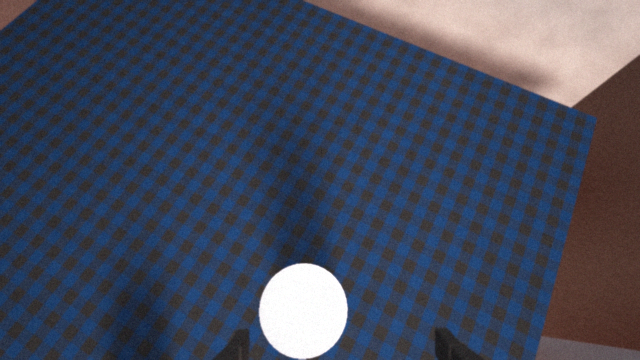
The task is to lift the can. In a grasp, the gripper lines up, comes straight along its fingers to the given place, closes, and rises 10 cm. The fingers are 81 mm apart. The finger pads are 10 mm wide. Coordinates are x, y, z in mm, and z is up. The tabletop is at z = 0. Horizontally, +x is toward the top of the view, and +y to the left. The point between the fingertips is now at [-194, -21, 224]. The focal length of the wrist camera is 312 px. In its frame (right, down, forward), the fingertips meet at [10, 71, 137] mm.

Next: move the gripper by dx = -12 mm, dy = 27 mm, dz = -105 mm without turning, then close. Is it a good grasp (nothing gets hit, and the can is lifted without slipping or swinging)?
No

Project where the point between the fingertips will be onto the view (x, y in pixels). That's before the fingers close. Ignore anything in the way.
[296, 344]

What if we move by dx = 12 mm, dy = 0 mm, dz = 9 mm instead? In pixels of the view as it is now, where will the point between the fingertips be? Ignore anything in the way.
[343, 313]

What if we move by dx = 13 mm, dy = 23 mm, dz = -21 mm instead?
[294, 310]
